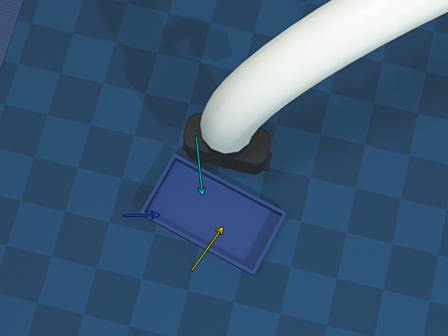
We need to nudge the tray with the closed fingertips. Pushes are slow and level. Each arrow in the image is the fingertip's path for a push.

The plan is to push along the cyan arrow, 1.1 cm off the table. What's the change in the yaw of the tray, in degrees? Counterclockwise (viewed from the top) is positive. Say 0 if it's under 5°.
15
